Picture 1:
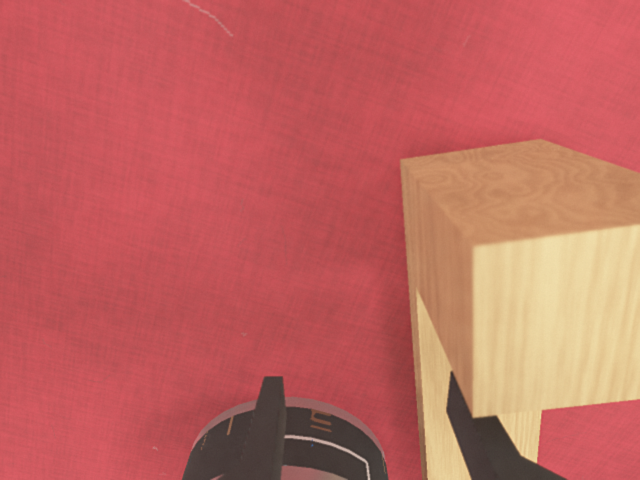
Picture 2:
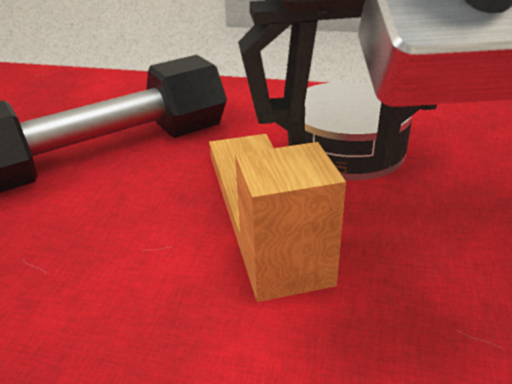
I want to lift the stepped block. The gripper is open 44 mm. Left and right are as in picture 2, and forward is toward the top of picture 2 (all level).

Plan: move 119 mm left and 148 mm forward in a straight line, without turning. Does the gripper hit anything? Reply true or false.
true
